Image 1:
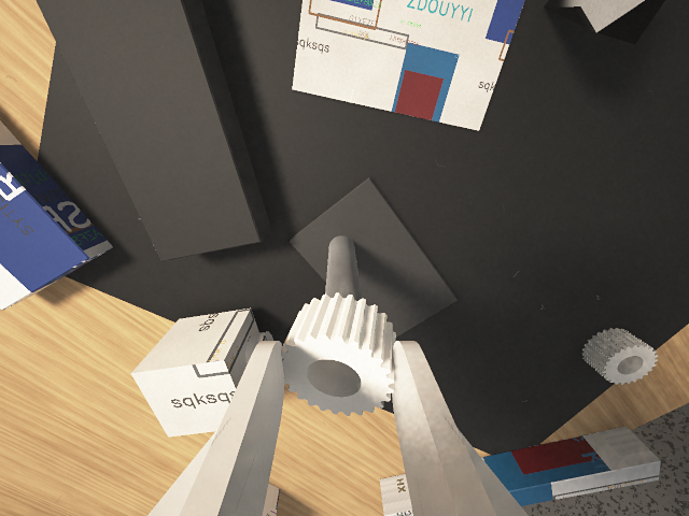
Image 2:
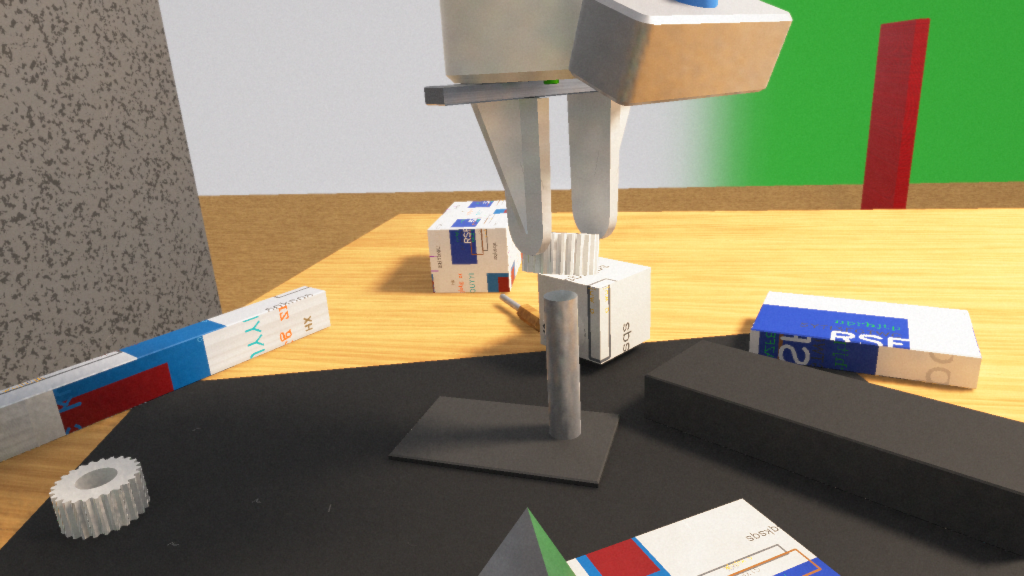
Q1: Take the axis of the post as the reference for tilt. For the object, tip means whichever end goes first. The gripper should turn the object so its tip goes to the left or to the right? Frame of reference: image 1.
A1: So the tip goes to the left.
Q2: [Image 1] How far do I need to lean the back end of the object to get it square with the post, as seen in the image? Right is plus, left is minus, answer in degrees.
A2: 12°
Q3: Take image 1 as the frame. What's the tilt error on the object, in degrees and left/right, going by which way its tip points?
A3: 12° right
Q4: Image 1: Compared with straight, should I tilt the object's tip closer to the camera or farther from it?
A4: Farther from the camera.
